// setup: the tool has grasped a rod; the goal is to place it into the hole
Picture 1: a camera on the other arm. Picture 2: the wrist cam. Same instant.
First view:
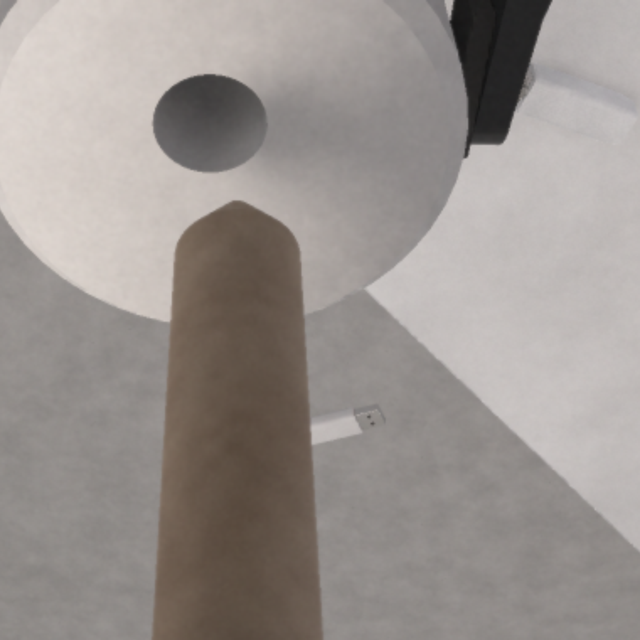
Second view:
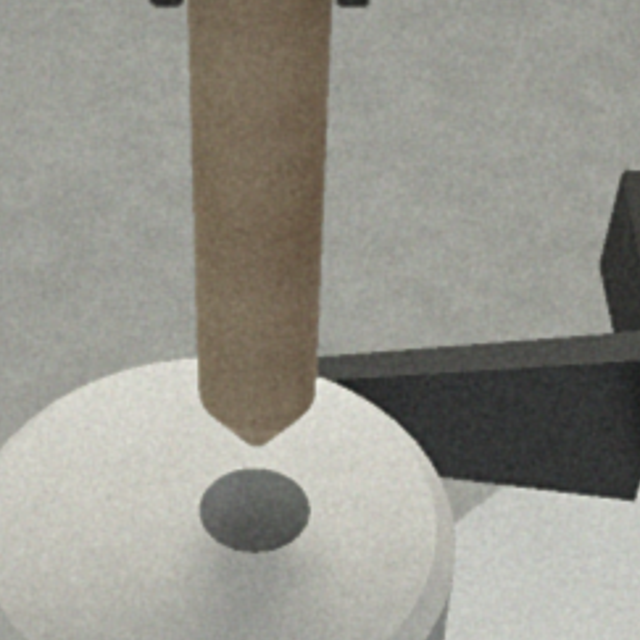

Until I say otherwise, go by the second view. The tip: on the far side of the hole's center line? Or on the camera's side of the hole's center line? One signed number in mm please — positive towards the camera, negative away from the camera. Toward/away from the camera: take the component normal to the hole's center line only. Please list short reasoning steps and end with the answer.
The second view: tip at (256, 437), hole at (254, 509)
The first view: tip at (237, 211), hole at (209, 125)
Let g be the gap along the axis, d the offset away from the second view's camera, and s the offset to the right in the second view
s ≈ 0.1 mm
In the second view it looks 6.2 mm out along the axis: 0.65 g + 0.76 d = 6.2
In the first view it looks 2.4 mm across the axis (right is positive): -1.0 d - 0.01 s = 2.4
Solving: g = 12.3 mm, d = -2.4 mm
=> 2.4

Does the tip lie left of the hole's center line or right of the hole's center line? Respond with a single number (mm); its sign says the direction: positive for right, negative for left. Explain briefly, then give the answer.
Tip at (256, 437), hole at (254, 509)
Gap along the axis ≈ 12.5 mm
Pushed straight in, it lands at (256, 529)
Its miss has a component of 1.6 px right
Scale that way ≈ 10.9 px/mm
Offset = 1.6 / 10.9 = 0.1 mm
=> 0.1
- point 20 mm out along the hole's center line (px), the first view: (205, 273)
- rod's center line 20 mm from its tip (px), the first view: (237, 391)
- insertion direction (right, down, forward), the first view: [0.03, -0.74, 0.67]
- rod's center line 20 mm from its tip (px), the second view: (257, 263)
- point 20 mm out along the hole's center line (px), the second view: (255, 355)
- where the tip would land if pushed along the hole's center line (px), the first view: (237, 124)
